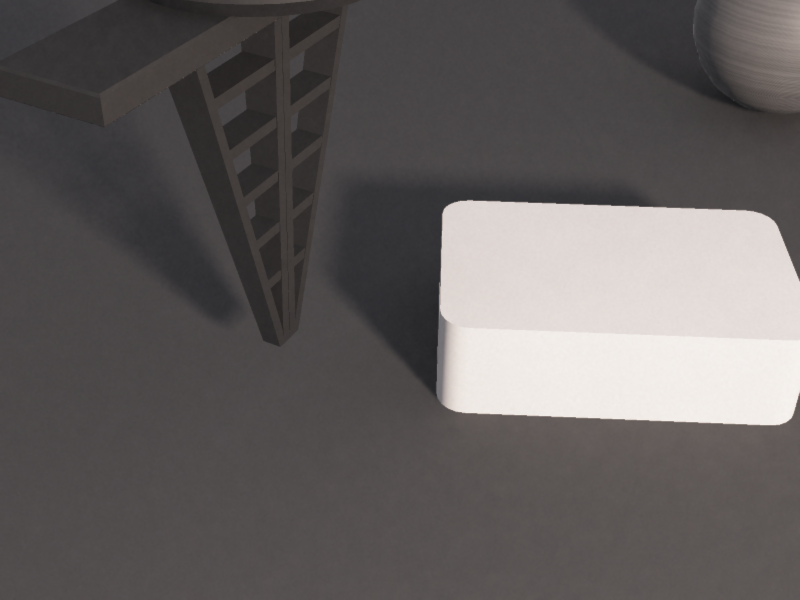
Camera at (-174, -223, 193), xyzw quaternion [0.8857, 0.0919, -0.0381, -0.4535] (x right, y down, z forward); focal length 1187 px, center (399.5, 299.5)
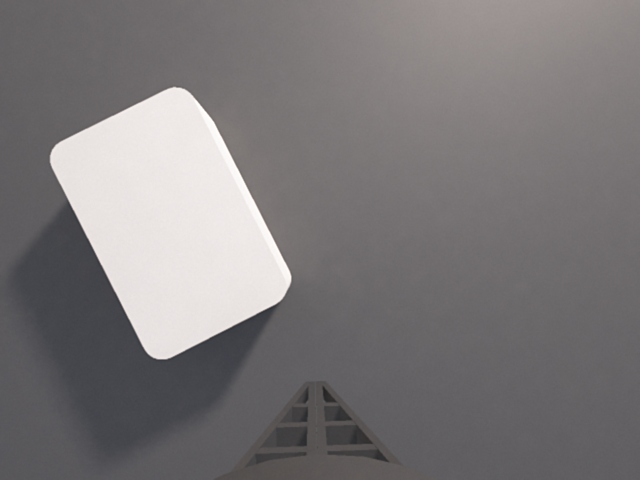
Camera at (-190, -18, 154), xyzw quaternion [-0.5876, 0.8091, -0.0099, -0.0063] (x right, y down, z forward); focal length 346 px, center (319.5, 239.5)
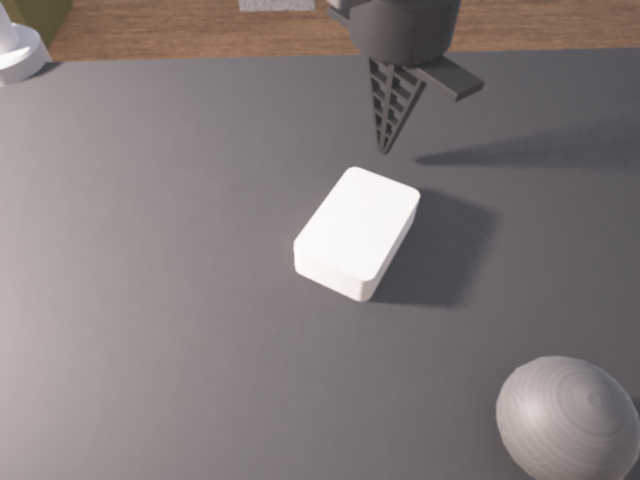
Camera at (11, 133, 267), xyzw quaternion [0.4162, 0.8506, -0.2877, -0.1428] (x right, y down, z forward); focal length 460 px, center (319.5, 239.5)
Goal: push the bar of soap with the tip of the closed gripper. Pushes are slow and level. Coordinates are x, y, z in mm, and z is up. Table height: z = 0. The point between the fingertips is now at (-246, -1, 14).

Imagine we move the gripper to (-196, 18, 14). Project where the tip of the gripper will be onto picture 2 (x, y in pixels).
(233, 285)

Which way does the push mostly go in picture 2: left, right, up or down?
up

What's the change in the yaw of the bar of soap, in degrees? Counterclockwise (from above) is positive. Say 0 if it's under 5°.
0
